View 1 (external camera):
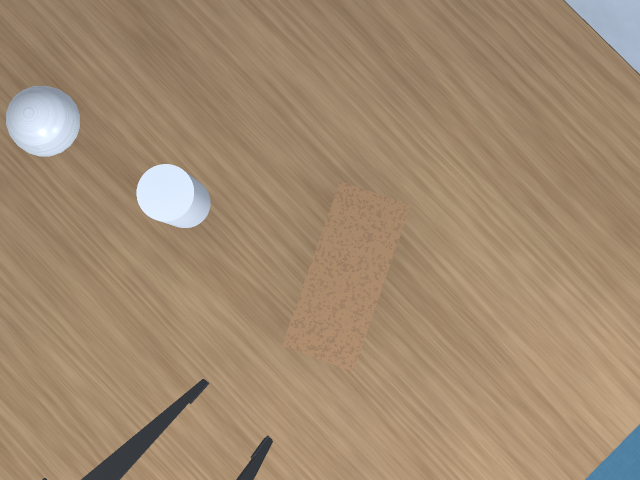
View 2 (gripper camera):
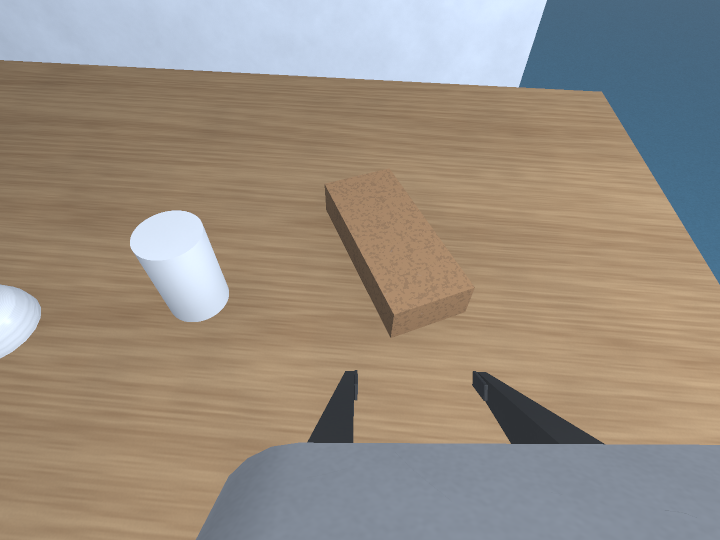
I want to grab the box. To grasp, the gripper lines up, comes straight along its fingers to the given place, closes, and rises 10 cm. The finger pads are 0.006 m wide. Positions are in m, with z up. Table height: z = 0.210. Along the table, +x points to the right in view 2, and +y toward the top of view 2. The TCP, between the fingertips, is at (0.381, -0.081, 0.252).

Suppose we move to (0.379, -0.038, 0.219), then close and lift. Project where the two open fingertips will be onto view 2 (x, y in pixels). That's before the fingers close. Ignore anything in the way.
(354, 325) and (439, 326)

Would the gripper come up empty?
Yes.
